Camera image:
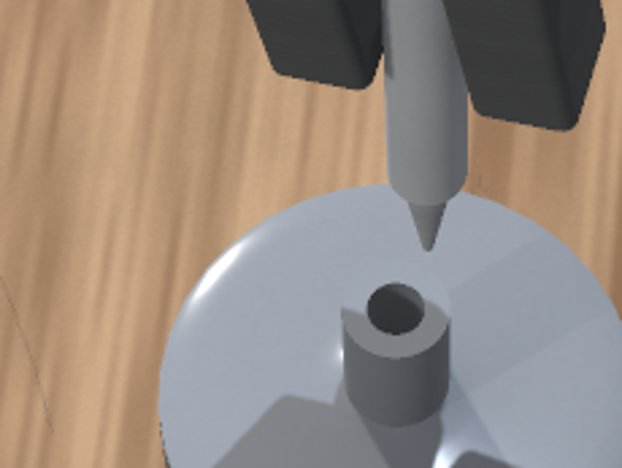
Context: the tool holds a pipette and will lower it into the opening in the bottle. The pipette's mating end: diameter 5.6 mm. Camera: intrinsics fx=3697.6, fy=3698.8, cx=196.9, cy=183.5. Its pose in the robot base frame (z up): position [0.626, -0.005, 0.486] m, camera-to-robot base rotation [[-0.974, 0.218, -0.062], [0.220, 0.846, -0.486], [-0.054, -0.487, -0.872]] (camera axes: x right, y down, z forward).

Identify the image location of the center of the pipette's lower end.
[427, 246]
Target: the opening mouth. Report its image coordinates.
[395, 308]
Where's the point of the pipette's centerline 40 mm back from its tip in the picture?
[426, 58]
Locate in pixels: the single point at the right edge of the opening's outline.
[425, 308]
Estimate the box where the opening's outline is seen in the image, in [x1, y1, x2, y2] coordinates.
[366, 283, 424, 334]
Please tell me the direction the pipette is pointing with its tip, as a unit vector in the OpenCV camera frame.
[0.06, 0.47, 0.88]
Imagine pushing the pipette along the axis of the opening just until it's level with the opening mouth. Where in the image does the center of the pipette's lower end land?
[427, 289]
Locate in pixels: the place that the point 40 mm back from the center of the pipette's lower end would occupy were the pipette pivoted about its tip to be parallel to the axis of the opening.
[428, 49]
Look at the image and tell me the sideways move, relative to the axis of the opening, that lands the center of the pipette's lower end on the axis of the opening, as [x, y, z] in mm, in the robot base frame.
[3.9, 1.4, 0.0]
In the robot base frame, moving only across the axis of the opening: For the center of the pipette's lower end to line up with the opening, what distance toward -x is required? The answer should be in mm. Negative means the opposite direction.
-4
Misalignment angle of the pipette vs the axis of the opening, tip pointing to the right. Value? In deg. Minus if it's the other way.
0.3
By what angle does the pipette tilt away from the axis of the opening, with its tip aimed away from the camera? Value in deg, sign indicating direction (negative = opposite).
1.4
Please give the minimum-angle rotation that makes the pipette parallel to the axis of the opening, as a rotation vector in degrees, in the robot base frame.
[1, -1, 0]
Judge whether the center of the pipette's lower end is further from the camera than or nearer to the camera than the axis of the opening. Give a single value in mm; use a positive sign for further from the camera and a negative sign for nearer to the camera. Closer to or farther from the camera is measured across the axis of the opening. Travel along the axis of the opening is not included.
2
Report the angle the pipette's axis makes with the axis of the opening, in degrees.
1.4°
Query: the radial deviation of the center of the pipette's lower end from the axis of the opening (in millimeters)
4 mm
